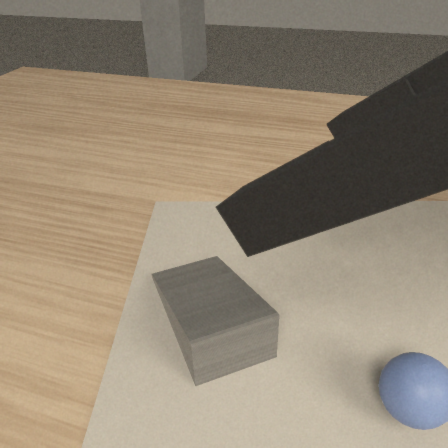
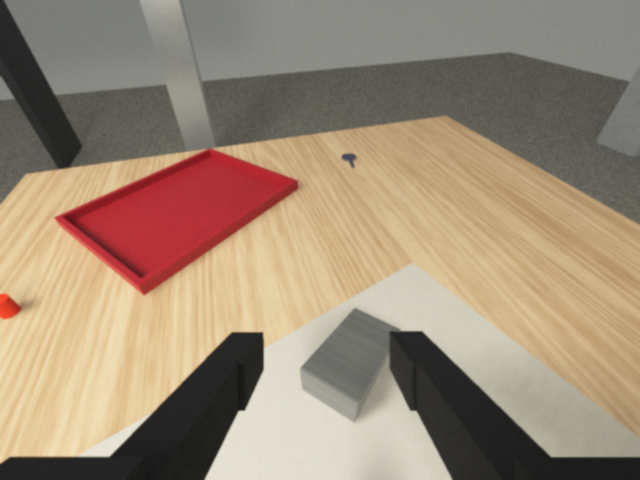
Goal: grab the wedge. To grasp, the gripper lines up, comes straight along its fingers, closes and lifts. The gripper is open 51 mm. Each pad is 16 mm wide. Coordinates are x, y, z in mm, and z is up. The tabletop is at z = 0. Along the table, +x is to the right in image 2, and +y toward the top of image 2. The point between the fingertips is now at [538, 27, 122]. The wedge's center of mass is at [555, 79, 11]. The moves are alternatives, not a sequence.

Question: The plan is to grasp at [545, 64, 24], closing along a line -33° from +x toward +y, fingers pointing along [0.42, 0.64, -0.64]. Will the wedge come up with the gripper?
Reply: Yes

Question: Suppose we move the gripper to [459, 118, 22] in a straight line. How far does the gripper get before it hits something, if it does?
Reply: All the way

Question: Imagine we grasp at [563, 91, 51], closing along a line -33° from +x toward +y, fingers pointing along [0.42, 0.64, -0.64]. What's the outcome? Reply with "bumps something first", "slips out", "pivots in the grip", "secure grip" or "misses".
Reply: misses

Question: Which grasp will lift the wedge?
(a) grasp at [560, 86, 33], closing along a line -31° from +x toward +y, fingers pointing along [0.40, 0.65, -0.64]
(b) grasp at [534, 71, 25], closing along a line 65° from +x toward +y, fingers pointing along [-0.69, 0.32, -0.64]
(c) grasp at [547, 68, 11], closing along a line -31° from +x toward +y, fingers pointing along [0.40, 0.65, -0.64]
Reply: (c)

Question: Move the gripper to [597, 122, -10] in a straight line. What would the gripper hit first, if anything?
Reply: The wedge

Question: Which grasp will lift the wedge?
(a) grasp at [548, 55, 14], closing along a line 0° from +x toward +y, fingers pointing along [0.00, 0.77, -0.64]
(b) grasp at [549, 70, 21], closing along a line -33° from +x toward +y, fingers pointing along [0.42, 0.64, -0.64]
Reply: (b)

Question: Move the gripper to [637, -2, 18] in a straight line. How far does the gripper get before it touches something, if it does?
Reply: All the way

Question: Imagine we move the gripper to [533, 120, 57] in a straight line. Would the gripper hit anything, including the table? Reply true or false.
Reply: false
